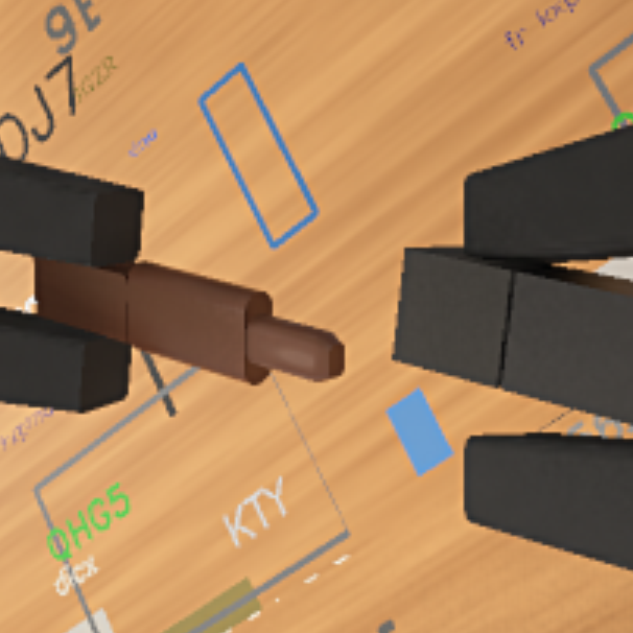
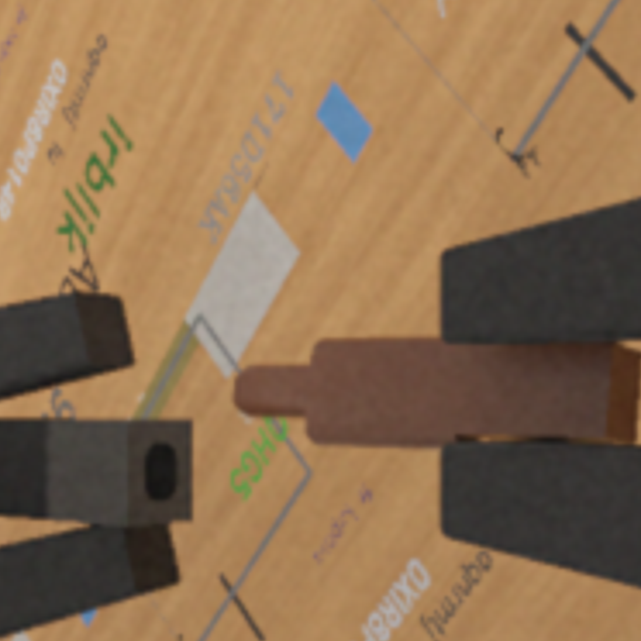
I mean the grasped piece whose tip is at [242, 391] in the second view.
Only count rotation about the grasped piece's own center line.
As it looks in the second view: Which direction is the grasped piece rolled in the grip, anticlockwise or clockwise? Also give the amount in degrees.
clockwise, 8.1°

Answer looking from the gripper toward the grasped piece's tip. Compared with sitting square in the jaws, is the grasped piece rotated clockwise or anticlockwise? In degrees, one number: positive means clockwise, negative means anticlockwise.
8.1

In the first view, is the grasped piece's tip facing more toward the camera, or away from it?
toward
